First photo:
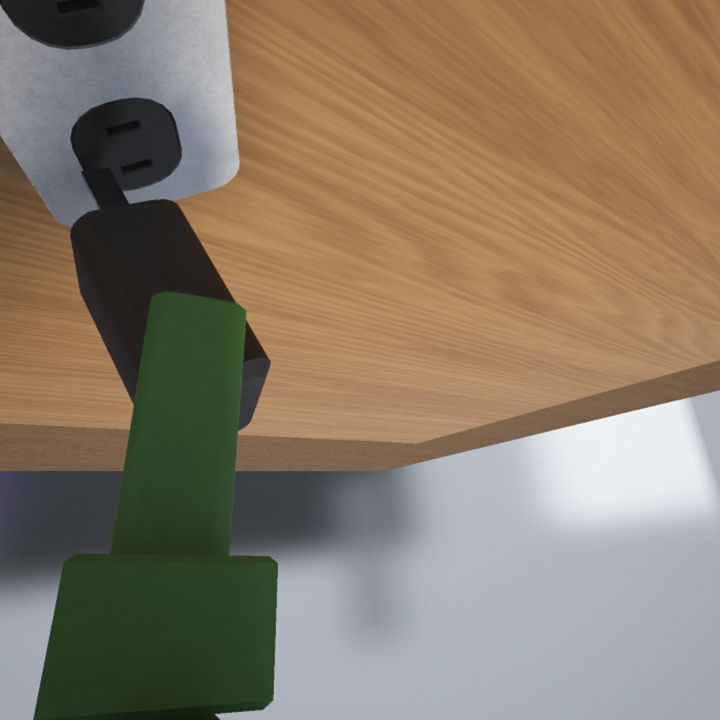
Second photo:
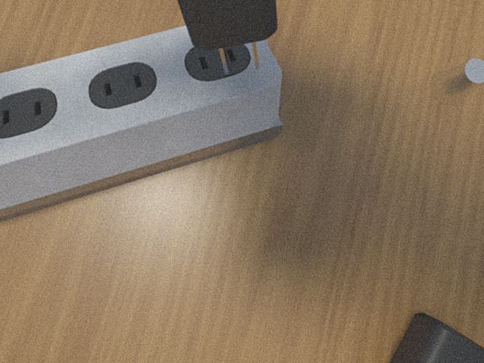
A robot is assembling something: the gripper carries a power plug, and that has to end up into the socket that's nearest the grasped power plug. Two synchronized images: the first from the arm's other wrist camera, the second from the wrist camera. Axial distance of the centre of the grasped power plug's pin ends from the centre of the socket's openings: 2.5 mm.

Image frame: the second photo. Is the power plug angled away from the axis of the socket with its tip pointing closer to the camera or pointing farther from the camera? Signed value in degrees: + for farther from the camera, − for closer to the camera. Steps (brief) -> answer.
Tip at (242, 66)
20 mm back along its center line: (233, 23)
If it were straight, that would be at (239, 24)
The difference has a component of 2.1 px farther from the camera
At about 1.9 px/mm, that's 2.1 / 1.9 = 1.1 mm
Its rear end leans asin(1.1 / 20) = 3° that way, so its tip points closer to the camera
So: -3
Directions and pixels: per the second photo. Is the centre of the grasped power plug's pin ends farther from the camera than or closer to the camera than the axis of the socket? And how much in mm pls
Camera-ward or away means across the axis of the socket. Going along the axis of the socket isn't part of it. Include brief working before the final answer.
The second photo: tip at (242, 66), socket at (217, 58)
The first photo: tip at (97, 191), socket at (130, 148)
Let g be the gap along the axis, d the offset away from the second photo's camera, and s the offset to the right in the second photo
s ≈ 10.1 mm
In the second photo it looks -4.4 mm out along the axis: 0.74 g + 0.68 d - 0.03 s = -4.4
In the first photo it looks -11.1 mm across the axis (right is positive): 0.96 d - 0.28 s = -11.1
Solving: g = 2.4 mm, d = -8.6 mm
So: Closer, 8.6 mm
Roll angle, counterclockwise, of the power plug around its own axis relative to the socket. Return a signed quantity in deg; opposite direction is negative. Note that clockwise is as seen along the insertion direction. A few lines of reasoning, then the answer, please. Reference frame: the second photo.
Across its tip, its midline runs from (225, 69) to (258, 64)
Matched to the socket, that would run from (226, 72) to (258, 61)
So it's rolled about 14° clockwise
So: -14
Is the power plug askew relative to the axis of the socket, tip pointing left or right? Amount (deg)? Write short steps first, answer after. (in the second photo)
Tip at (242, 66)
20 mm back along its center line: (233, 23)
If it were straight, that would be at (239, 24)
The difference has a component of 6.3 px left
At about 2.78 px/mm, that's 6.3 / 2.78 = 2.3 mm
Its rear end leans asin(2.3 / 20) = 7° that way, so its tip points right
So: Right, 7°
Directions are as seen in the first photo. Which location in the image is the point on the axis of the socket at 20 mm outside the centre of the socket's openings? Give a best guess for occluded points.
(160, 217)
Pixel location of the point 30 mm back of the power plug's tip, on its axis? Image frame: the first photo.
(147, 286)
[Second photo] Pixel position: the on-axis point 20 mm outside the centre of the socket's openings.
(211, 17)
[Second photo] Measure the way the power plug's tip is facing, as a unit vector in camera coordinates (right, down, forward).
[0.16, 0.46, 0.87]
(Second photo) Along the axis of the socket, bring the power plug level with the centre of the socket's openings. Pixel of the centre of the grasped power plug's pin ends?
(242, 71)
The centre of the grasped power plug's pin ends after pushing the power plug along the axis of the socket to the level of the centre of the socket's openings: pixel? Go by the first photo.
(93, 183)
